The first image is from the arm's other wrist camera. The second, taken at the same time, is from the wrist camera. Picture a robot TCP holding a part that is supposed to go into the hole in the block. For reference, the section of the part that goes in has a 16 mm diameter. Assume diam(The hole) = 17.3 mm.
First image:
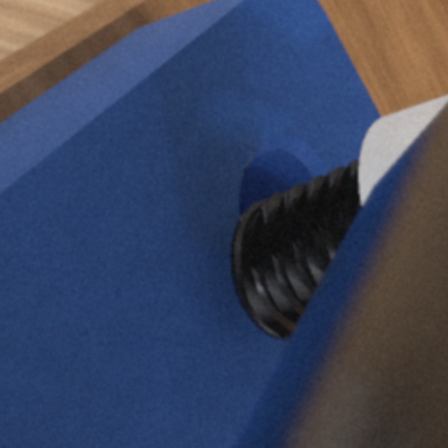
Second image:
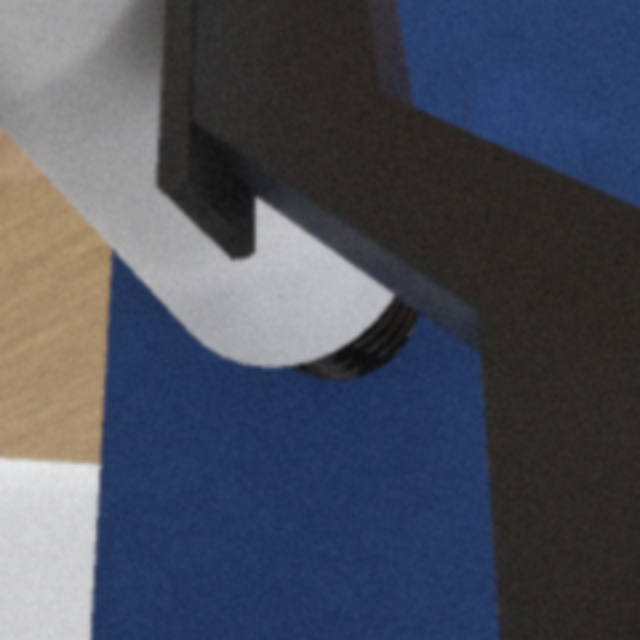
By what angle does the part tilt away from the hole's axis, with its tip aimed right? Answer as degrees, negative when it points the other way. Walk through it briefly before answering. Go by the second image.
Tip at (346, 300)
50 mm back along its center line: (135, 60)
If it were straight, that would be at (184, 79)
The difference has a component of 52.6 px left
At about 15.35 px/mm, that's 52.6 / 15.35 = 3.4 mm
Its rear end leans asin(3.4 / 50) = 4° that way, so its tip points right
=> +4

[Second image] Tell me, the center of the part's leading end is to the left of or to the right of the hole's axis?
right

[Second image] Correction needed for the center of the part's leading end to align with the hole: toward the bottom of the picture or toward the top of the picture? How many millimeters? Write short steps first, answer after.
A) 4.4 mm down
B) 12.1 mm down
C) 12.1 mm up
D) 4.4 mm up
Tip at (346, 300), hole at (353, 195)
Gap along the axis ≈ 3.9 mm
Pushed straight in, it lands at (354, 311)
Its miss has a component of 117.2 px toward the bottom of the picture
Scale that way ≈ 9.69 px/mm
Offset = 117.2 / 9.69 = 12.1 mm
=> C

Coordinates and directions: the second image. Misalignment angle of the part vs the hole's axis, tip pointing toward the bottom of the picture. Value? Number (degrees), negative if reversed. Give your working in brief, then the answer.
Tip at (346, 300)
50 mm back along its center line: (135, 60)
If it were straight, that would be at (184, 79)
The difference has a component of 22.7 px toward the top of the picture
At about 14.44 px/mm, that's 22.7 / 14.44 = 1.6 mm
Its rear end leans asin(1.6 / 50) = 2° that way, so its tip points toward the bottom of the picture
=> +2

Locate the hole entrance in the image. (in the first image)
(294, 213)

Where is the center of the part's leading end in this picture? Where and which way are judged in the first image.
(276, 268)

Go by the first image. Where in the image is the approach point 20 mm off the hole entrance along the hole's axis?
(436, 167)

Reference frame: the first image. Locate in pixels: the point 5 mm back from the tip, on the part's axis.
(315, 253)

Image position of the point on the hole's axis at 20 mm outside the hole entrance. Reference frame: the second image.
(309, 117)

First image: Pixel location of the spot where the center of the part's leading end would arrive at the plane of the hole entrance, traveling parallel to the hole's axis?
(246, 278)

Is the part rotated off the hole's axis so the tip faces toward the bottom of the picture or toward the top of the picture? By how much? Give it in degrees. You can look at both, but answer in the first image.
down, 4 deg

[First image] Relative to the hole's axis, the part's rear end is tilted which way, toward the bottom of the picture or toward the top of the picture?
up
